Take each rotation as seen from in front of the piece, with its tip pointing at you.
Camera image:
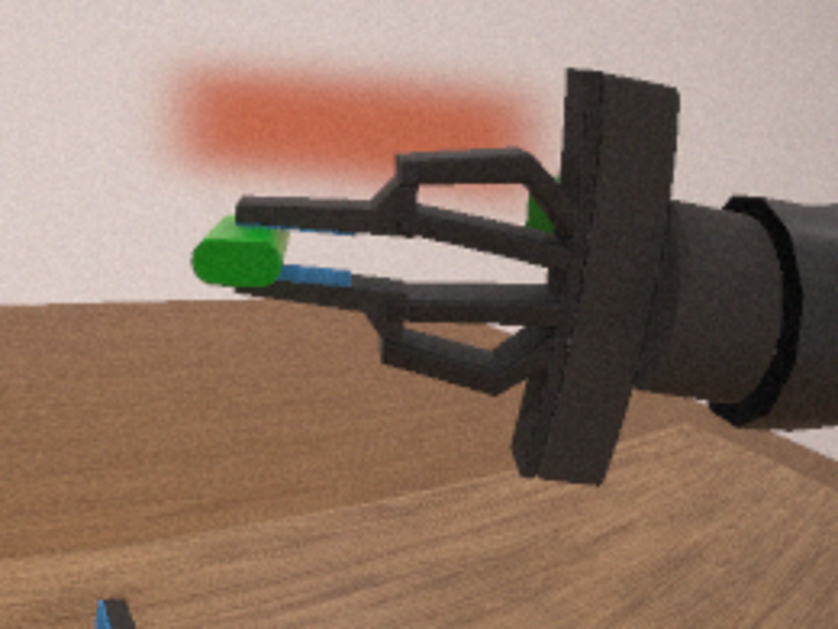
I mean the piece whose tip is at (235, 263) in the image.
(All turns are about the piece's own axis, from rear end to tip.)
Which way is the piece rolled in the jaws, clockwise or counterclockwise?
counterclockwise
